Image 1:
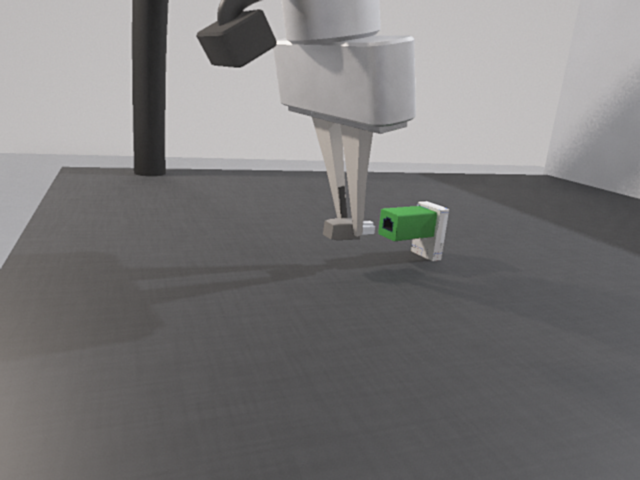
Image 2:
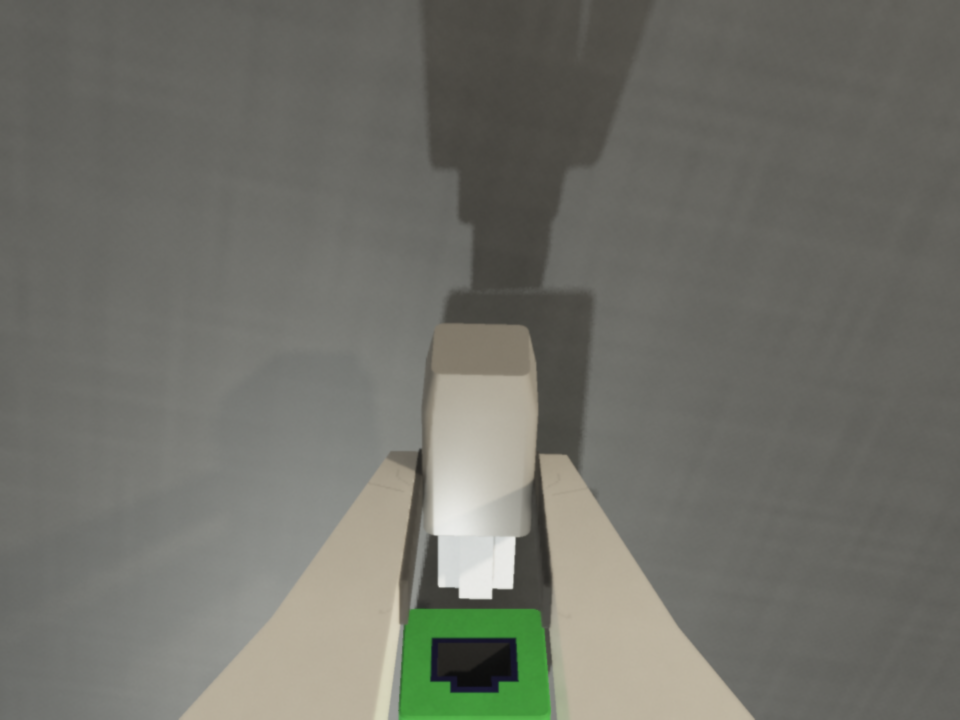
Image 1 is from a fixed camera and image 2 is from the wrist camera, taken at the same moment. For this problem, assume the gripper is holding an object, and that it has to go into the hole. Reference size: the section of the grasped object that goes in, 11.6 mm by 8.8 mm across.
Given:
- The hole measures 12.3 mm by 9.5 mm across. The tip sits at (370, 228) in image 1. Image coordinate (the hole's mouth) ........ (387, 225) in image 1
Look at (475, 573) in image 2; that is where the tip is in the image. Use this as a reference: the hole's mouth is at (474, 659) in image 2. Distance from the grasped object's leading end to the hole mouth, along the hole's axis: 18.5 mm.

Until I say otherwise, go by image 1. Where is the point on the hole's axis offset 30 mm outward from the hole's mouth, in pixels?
(360, 227)

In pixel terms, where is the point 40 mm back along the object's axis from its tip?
(331, 229)

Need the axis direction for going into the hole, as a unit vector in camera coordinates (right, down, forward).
[0.85, -0.09, 0.51]

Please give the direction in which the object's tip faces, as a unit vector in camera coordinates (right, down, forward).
[0.85, -0.04, 0.53]

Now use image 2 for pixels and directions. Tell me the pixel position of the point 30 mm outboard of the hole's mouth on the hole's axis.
(476, 524)

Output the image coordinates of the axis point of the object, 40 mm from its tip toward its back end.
(480, 371)

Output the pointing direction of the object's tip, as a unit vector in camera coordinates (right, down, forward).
[-0.02, 0.81, 0.58]

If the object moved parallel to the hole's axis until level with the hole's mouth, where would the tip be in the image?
(474, 653)

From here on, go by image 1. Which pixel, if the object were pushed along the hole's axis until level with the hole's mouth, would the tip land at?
(387, 226)

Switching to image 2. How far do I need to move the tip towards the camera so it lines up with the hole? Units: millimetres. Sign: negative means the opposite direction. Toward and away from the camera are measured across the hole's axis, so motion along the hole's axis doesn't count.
1

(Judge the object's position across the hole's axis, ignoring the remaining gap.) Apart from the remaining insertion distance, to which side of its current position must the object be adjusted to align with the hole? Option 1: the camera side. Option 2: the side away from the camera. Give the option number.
1

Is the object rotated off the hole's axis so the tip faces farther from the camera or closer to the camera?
Farther

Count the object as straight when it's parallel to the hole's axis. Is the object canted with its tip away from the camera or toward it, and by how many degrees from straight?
Tip away from the camera, 3°
